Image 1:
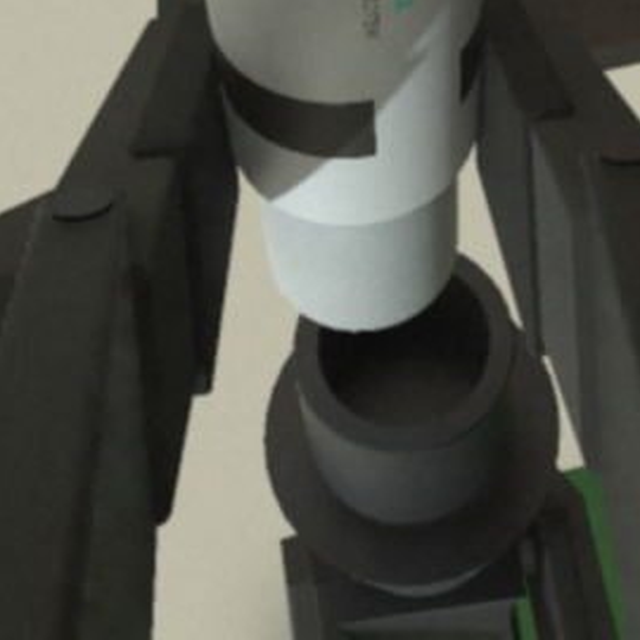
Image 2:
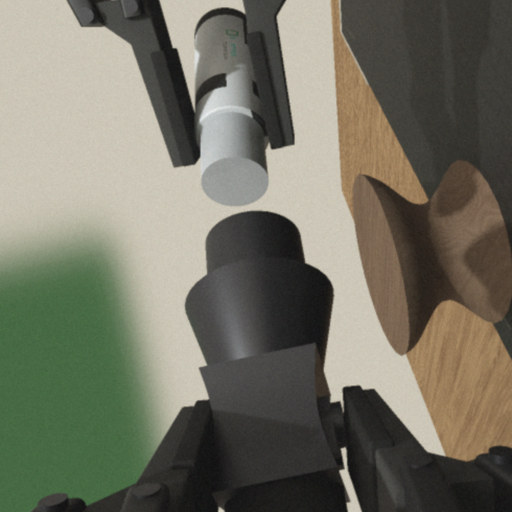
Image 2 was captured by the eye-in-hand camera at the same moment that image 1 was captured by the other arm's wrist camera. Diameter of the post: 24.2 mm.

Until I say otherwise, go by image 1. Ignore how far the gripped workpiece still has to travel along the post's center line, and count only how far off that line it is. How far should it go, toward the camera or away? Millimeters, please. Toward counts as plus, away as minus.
+1.8 mm
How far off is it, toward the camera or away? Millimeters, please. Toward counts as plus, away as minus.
-1.8 mm
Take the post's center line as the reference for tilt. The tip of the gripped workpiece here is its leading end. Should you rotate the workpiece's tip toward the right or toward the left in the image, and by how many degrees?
Toward the right, 2°
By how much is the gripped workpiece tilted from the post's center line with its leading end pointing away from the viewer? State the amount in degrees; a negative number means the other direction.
-1
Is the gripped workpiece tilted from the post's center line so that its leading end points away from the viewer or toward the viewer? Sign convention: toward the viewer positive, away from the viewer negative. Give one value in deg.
+1
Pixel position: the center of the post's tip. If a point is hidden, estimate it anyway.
(363, 240)
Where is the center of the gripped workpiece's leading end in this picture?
(403, 339)
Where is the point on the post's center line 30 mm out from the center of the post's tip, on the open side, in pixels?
(372, 360)
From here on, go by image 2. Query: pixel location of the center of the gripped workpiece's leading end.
(253, 243)
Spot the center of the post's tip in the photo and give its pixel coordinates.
(235, 182)
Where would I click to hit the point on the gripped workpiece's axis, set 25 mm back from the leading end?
(261, 304)
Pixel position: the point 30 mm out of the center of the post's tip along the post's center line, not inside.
(238, 246)
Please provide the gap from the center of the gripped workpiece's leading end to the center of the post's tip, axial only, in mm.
28.2
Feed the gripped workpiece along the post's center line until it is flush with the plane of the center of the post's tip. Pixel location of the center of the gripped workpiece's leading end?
(249, 183)
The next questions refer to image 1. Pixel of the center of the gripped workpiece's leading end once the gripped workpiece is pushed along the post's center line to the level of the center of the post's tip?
(399, 224)
